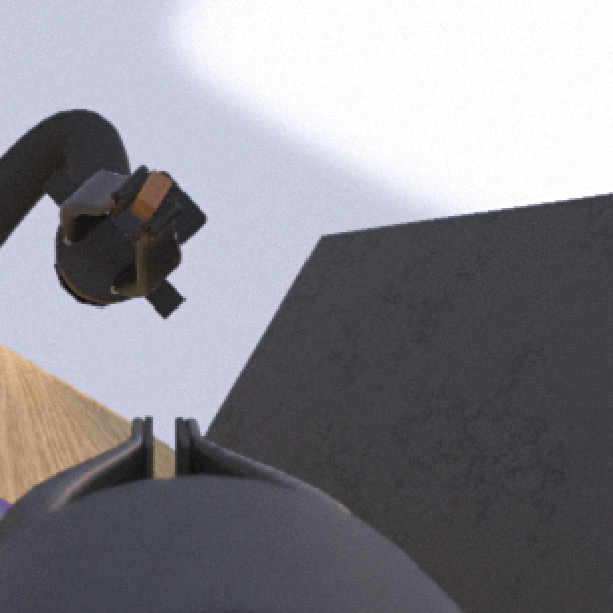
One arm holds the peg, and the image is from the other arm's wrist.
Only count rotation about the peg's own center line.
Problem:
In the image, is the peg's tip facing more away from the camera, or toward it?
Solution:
toward
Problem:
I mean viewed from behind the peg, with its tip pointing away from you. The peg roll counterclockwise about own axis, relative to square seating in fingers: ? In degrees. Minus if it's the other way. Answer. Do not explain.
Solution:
-15
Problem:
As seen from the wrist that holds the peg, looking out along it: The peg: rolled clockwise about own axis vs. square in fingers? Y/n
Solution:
yes
